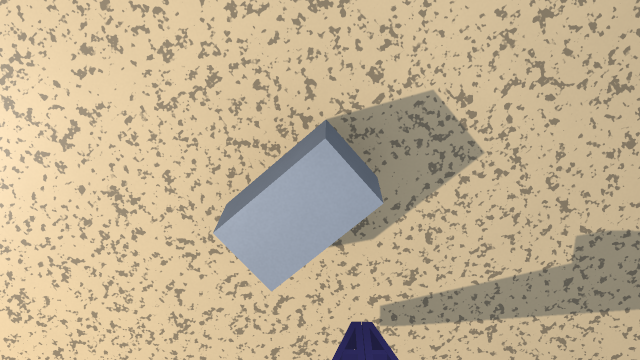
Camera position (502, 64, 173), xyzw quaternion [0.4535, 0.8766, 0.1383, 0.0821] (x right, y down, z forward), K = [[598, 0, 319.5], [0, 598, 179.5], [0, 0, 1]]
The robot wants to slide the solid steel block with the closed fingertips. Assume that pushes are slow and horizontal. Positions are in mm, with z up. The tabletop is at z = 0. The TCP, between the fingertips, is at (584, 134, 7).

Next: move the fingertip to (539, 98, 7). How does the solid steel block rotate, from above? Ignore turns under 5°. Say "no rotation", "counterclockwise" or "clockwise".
counterclockwise

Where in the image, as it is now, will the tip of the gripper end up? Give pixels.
(352, 159)

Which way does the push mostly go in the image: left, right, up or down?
up

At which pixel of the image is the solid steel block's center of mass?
(299, 203)

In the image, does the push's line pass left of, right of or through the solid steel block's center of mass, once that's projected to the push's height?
Right of it
